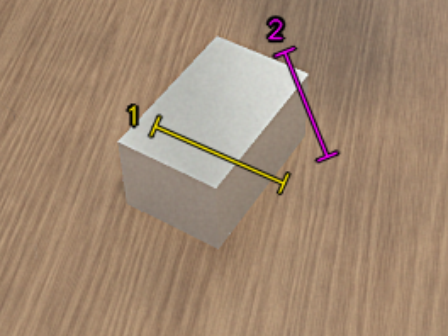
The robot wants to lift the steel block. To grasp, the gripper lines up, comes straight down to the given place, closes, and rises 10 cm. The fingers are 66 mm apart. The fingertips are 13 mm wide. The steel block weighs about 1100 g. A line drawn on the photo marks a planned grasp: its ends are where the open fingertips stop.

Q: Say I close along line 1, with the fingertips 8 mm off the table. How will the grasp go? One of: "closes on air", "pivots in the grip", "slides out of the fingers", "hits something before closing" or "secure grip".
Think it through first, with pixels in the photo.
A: Open fingertips: [155, 126] and [283, 183]
Way in: clear.
The fingers overlap it by 32 mm from their tips.
Width at the pads: 46 mm
Once gripped, the pads press on it head-on.
Weight: about 1100 g
Center of mass: [217, 138], 2 mm horizontally from the middle of where it's gripped
The pads can hold that.
Answer: secure grip
